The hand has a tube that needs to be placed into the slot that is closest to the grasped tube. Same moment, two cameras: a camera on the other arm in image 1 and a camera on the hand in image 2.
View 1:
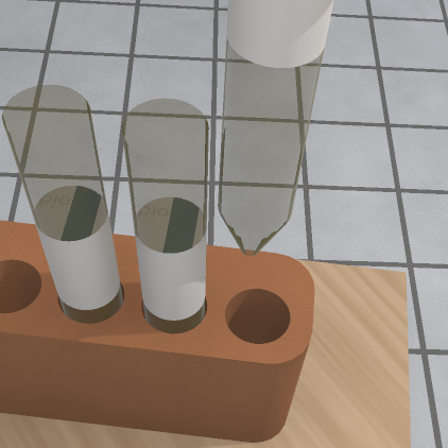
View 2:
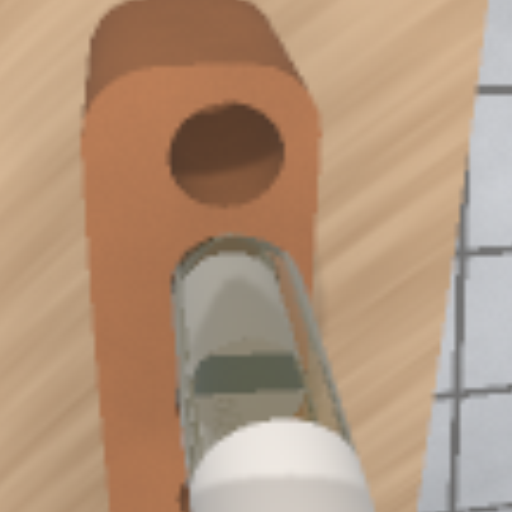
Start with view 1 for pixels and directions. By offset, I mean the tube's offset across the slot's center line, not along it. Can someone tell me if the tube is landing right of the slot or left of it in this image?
It's landing left of it.

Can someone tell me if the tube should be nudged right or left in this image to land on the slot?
It should be nudged right.

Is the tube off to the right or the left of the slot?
It's off to the left.

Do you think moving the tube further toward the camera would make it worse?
No

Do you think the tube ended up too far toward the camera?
No
